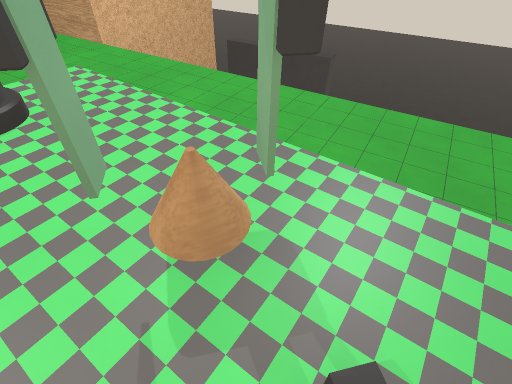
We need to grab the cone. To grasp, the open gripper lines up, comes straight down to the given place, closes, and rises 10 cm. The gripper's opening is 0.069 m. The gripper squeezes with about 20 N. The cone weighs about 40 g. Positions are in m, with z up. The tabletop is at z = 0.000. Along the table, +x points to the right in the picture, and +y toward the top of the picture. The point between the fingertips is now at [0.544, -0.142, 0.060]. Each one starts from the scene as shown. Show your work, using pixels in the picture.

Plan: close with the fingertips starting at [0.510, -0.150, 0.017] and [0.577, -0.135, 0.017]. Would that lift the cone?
Open fingertips: [130, 245] and [259, 225]
Their height above the table: 0.017 m
Way in: clear.
The fingers overlap it by 0.010 m from their tips.
They meet a corner or a slope.
That's too steep for friction to hold.
Answer: No

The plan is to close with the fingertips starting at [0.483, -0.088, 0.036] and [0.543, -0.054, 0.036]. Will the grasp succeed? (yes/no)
Open fingertips: [112, 149] and [211, 125]
Their height above the table: 0.036 m
Way in: clear.
Between the pads: nothing. They close 0.028 m to the side of it.
Answer: no
